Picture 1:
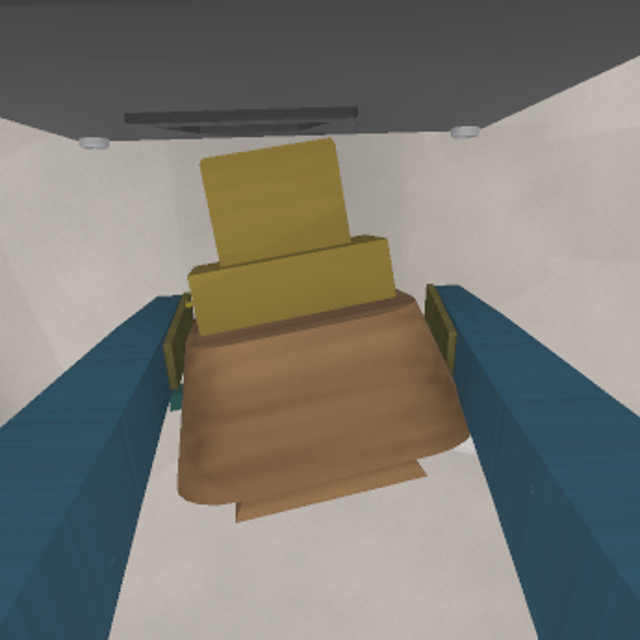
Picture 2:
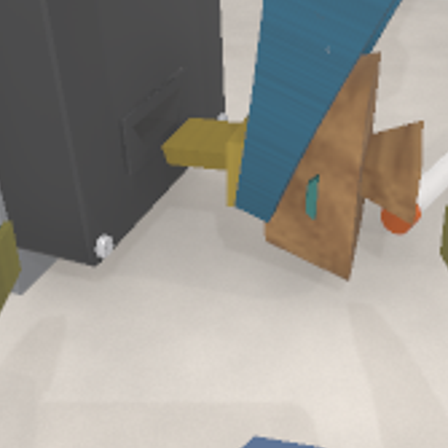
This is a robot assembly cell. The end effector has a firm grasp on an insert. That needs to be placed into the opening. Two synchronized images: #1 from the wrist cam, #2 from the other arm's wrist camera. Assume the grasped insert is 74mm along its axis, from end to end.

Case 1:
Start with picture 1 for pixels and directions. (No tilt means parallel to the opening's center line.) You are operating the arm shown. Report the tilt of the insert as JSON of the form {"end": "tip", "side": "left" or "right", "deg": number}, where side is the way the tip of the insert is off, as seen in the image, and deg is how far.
{"end": "tip", "side": "left", "deg": 8.1}

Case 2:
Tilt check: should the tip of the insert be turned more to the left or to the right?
right

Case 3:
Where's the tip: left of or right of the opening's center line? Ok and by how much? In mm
3 mm right

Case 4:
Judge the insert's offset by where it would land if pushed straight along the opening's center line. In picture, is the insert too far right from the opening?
Yes

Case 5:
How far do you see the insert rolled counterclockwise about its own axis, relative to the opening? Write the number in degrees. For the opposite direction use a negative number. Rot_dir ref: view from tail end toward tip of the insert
-6.9

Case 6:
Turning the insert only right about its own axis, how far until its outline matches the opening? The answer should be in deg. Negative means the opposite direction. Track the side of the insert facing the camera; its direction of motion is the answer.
-6.9

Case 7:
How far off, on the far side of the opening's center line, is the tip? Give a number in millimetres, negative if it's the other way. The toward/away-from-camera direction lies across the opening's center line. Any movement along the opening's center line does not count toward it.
8

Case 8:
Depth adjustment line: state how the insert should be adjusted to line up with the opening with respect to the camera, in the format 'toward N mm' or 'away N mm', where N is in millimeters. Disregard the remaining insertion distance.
toward 8 mm
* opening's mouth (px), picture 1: [247, 128]
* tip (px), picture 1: [266, 149]
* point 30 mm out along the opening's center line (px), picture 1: [255, 287]
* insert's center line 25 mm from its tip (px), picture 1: [288, 269]
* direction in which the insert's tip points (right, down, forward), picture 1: [-0.17, -0.97, -0.17]
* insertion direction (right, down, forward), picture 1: [-0.03, -0.99, -0.14]
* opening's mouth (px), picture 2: [160, 119]
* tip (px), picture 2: [176, 142]
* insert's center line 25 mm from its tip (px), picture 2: [254, 151]
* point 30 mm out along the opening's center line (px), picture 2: [253, 134]
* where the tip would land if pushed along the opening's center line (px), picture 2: [167, 140]
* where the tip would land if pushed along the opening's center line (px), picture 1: [265, 134]
